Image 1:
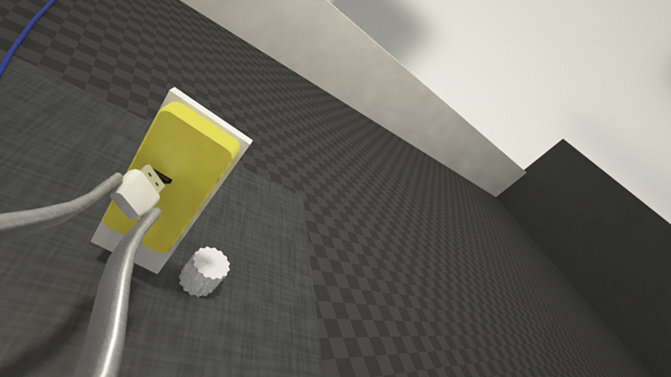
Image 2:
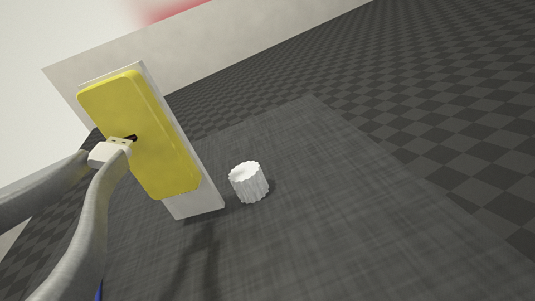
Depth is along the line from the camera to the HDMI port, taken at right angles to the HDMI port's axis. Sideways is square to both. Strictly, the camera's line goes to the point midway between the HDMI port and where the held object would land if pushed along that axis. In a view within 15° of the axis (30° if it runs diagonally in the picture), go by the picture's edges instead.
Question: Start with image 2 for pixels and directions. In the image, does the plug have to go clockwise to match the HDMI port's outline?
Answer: No.
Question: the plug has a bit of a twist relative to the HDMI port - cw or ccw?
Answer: cw
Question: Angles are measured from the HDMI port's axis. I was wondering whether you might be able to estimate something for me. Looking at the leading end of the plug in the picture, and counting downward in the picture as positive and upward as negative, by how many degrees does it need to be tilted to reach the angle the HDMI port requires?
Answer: +5°
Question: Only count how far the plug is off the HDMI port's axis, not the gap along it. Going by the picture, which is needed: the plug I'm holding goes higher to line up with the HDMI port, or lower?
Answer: lower
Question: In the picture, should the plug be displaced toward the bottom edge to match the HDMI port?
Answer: Yes
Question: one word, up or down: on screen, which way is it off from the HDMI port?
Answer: up
